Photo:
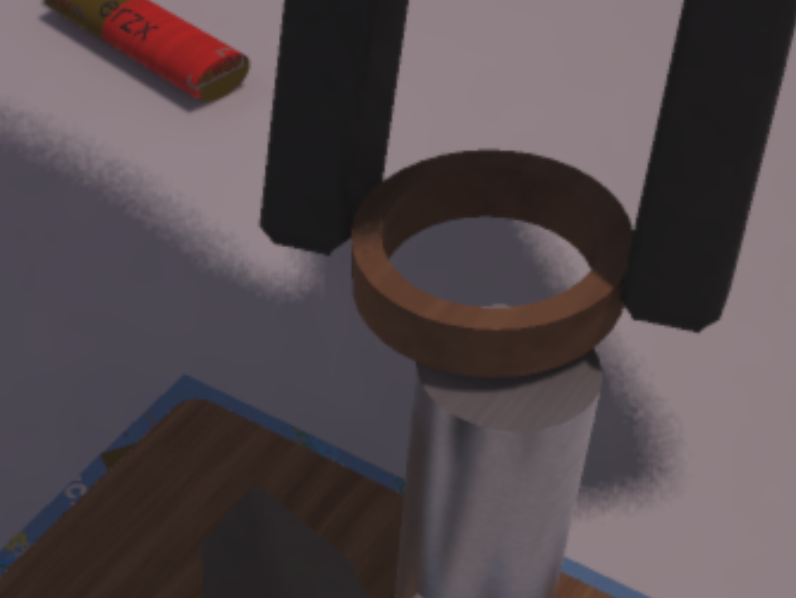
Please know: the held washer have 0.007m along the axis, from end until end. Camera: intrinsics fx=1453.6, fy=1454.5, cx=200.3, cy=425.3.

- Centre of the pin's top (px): [508, 365]
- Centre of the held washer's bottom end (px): [487, 283]
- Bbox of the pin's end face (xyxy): [416, 305, 602, 431]
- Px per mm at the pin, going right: 9.9
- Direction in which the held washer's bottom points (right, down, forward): [0.09, 0.68, 0.73]
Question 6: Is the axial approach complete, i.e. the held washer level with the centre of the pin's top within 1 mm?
Yes
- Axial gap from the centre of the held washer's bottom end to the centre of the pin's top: 0.9 mm
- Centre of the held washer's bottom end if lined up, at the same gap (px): [509, 359]
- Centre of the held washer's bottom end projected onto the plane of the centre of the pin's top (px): [486, 290]
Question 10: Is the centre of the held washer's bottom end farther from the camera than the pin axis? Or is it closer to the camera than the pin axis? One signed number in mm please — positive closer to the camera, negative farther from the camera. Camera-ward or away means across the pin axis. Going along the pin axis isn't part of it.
-11.6
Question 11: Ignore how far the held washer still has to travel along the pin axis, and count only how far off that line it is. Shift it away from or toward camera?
Toward
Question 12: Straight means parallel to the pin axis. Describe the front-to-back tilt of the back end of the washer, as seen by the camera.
Leaning toward the camera
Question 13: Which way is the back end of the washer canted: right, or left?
It's canted left.
